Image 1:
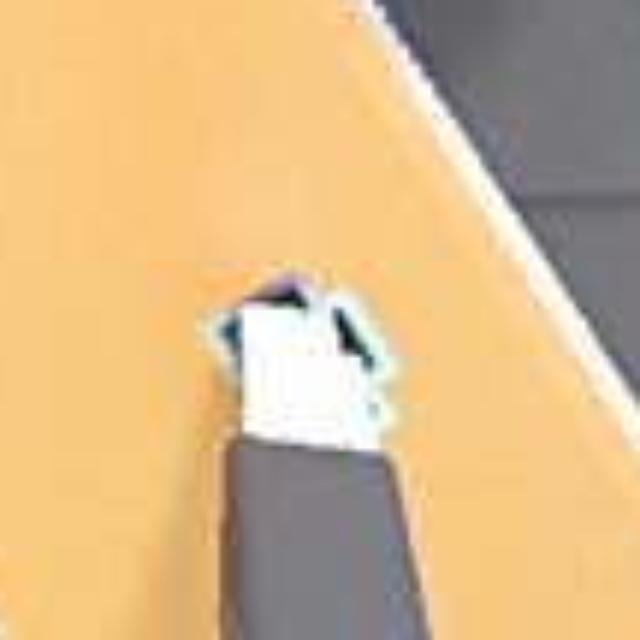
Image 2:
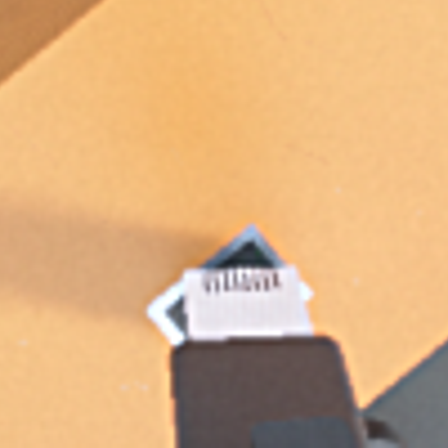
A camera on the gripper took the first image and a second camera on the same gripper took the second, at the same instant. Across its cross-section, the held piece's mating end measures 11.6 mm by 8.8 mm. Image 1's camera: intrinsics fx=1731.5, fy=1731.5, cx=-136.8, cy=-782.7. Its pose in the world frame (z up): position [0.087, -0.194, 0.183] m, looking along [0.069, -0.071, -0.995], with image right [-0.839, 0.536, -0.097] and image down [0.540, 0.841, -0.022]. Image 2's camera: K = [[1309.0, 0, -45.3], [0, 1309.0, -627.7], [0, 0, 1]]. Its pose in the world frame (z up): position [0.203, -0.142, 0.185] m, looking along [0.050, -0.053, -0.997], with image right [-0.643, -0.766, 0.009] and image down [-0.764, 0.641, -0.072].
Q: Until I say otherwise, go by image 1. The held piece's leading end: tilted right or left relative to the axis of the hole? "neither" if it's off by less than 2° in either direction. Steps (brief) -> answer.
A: Leading end at (284, 378)
20 mm back along its center line: (314, 603)
If it were straight, that would be at (339, 590)
The difference has a component of 27.7 px left
At about 15.03 px/mm, that's 27.7 / 15.03 = 1.8 mm
Its tail end leans asin(1.8 / 20) = 5° that way, so its leading end points right
Answer: Right
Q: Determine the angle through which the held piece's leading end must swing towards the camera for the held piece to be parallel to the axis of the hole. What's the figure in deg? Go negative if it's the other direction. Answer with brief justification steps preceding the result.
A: If it were straight, the held piece would be seen about 37° from end-on
It's seen about 39° from end-on
Its tail end leans 39 - 37 = 2° farther from the camera, so its leading end points closer to the camera
Answer: -2
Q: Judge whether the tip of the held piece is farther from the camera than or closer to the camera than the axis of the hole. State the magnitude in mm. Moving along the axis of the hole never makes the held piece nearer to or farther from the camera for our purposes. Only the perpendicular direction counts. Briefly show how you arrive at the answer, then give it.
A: Image 1: leading end at (284, 378), hole at (297, 372)
Image 2: leading end at (242, 302), hole at (229, 302)
Let g be the gap along the axis, d the offset away from image 1's camera, and s the offset to the right in image 1
s ≈ -1.1 mm
In image 1 it looks 0.2 mm out along the axis: 0.6 g + 0.8 d = 0.2
In image 2 it looks 1.3 mm across the axis (right is positive): -0.99 d + 0.16 s = 1.3
Solving: g = 2.3 mm, d = -1.5 mm
Answer: Closer, 1.5 mm
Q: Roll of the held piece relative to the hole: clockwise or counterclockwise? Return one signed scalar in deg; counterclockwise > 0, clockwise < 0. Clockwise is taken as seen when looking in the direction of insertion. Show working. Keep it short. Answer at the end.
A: Across its leading end, its midline runs from (226, 372) to (341, 385)
Matched to the hole, that would run from (235, 402) to (333, 354)
So it's rolled about 34° clockwise
Answer: -34
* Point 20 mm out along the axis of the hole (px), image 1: (353, 579)
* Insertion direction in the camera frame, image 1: [0.06, -0.04, 1.00]
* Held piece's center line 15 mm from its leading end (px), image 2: (260, 400)
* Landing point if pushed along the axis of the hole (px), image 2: (238, 286)
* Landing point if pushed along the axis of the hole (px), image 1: (278, 357)
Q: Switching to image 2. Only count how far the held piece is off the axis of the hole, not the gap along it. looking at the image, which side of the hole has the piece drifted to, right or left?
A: right
